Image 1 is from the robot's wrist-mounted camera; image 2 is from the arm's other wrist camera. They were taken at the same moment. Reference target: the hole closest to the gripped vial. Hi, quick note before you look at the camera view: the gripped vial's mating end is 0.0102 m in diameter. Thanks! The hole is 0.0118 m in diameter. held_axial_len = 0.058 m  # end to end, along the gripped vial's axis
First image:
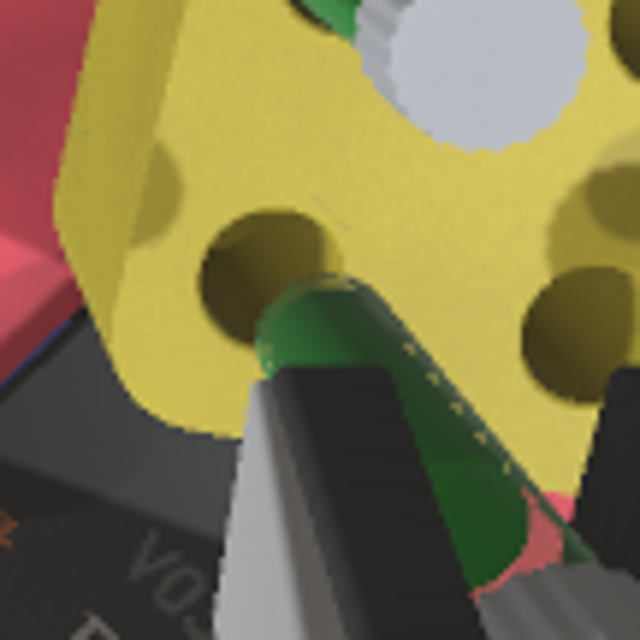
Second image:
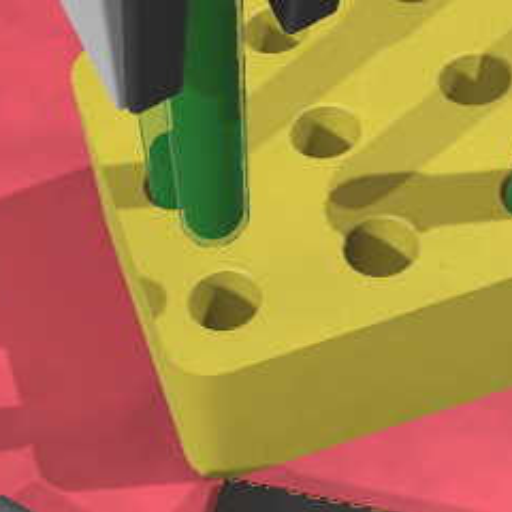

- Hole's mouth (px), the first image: x=273, y=280
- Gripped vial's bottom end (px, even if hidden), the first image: x=322, y=334
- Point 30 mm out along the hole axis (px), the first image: x=374, y=427
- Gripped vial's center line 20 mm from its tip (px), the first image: x=399, y=443
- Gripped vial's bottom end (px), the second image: x=215, y=222
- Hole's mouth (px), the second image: x=224, y=298
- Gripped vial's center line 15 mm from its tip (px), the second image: x=207, y=132
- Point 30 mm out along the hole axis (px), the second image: x=211, y=139
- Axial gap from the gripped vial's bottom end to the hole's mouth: 15 mm
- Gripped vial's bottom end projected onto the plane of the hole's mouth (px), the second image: x=221, y=293
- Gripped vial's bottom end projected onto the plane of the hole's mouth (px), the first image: x=274, y=267
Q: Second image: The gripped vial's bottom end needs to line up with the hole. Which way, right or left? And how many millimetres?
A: 0 mm
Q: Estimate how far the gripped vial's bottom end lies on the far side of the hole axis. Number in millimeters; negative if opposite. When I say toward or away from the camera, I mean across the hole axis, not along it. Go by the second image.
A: +1
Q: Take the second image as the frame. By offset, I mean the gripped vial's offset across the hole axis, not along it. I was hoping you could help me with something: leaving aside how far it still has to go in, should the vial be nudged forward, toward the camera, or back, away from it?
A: forward
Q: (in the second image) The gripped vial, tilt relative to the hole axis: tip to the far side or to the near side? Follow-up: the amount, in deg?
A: 0 degrees
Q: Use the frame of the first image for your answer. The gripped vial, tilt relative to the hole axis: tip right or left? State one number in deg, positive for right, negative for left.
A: 0
